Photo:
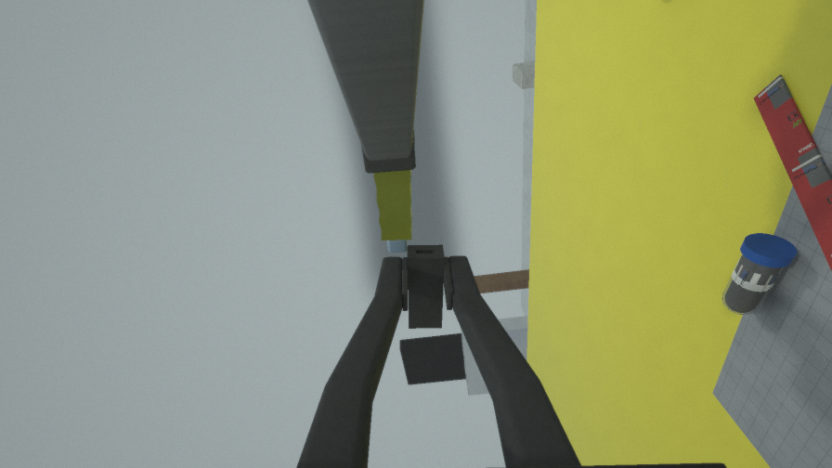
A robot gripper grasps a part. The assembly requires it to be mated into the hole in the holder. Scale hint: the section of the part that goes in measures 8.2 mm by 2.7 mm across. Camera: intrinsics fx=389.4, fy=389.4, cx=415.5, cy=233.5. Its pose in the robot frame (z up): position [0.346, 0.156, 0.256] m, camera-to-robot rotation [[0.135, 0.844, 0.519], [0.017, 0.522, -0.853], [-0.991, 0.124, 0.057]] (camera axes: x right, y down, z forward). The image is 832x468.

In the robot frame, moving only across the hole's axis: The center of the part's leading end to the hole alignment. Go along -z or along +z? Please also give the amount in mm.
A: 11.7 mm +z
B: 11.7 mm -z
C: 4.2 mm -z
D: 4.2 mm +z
B
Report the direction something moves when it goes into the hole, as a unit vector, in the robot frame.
[0.99, 0.00, 0.13]
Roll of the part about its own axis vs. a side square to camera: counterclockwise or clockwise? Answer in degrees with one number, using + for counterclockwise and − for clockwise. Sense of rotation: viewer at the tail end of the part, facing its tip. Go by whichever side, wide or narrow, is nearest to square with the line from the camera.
-4
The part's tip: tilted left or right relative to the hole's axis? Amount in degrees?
0°
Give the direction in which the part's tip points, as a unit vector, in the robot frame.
[0.92, -0.36, 0.12]
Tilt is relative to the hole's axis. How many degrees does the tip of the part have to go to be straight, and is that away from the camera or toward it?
21°, toward the camera
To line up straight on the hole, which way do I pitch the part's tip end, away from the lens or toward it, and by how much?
Toward the lens, 21°
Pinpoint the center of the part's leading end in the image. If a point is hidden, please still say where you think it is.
(397, 249)
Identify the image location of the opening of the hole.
(425, 251)
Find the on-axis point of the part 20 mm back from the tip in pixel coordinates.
(395, 220)
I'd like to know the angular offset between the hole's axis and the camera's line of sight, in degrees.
56°
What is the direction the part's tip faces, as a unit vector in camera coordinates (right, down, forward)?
[0.00, 0.61, 0.79]
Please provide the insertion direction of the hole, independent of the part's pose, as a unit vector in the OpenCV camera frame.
[0.01, 0.85, 0.52]
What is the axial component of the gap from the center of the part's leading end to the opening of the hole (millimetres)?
0.6 mm
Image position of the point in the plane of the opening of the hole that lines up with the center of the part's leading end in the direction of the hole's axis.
(397, 251)
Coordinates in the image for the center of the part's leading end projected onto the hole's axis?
(425, 250)
